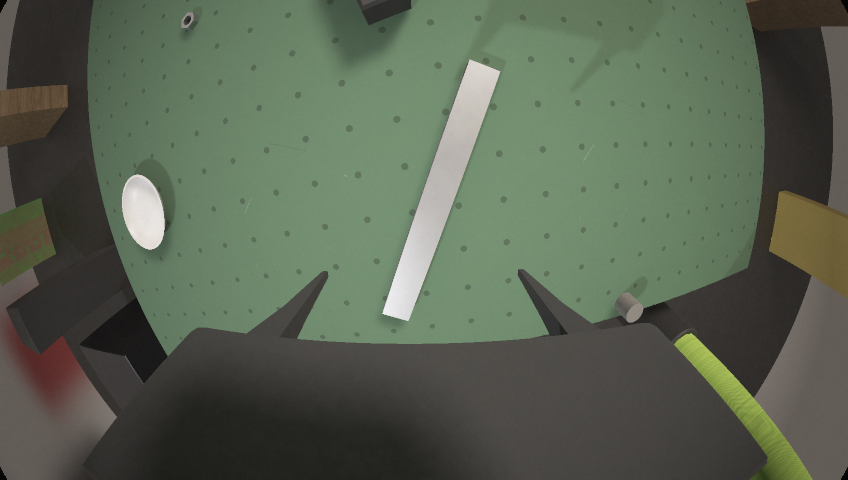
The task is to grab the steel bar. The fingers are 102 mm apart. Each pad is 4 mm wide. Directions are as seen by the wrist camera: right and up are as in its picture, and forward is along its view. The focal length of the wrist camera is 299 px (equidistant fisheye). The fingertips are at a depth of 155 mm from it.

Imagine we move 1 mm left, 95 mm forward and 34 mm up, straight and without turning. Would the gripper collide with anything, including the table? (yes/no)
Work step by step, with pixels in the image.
Path of the gripper's tip: (423, 274) to (422, 219)
Height above the table: 138 mm to 37 mm
Nothing is in the way.
Answer: no
